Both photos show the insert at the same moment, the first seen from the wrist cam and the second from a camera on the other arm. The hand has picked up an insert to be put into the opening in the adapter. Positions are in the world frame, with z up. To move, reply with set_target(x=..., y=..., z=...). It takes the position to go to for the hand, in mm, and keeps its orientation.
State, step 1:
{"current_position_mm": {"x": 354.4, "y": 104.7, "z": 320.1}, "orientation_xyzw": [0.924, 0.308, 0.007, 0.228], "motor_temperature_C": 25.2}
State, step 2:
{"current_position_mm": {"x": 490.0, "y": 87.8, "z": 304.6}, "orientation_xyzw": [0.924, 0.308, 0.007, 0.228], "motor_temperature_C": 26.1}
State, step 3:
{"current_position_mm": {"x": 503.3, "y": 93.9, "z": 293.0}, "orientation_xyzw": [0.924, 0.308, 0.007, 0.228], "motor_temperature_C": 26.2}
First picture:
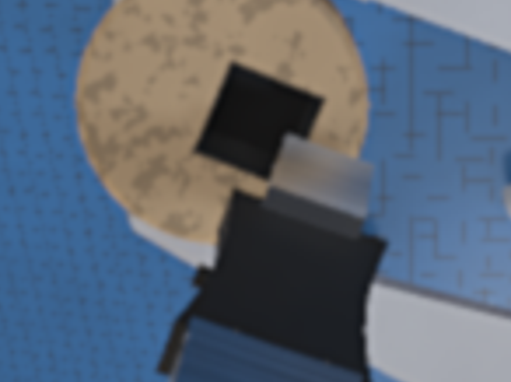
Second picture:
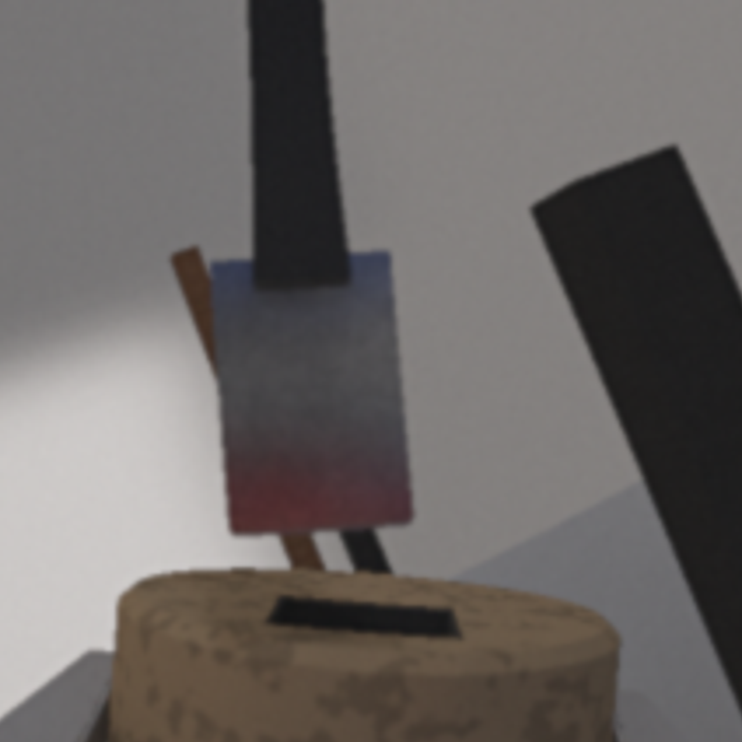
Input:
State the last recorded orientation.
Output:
[0.924, 0.308, 0.007, 0.228]
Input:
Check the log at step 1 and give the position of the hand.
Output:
{"x": 354.4, "y": 104.7, "z": 320.1}
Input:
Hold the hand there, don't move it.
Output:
set_target(x=503.3, y=93.9, z=293.0)
